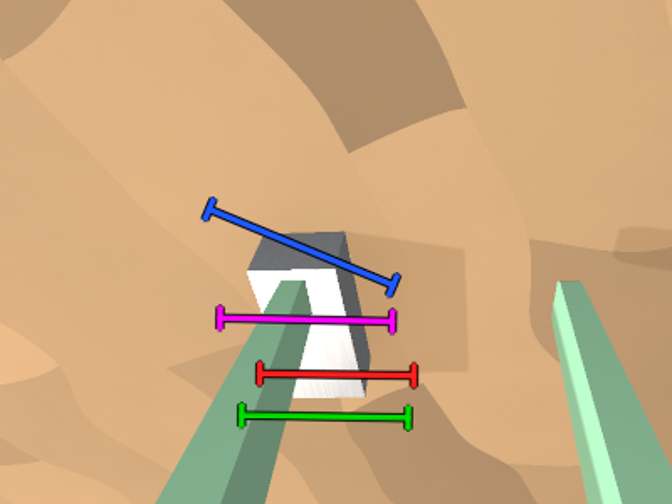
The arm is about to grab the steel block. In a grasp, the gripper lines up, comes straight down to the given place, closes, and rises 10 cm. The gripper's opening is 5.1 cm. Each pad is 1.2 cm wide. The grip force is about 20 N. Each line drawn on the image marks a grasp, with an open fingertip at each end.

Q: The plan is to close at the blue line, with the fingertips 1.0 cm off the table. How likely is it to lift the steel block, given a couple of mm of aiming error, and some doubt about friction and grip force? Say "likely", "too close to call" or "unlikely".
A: unlikely
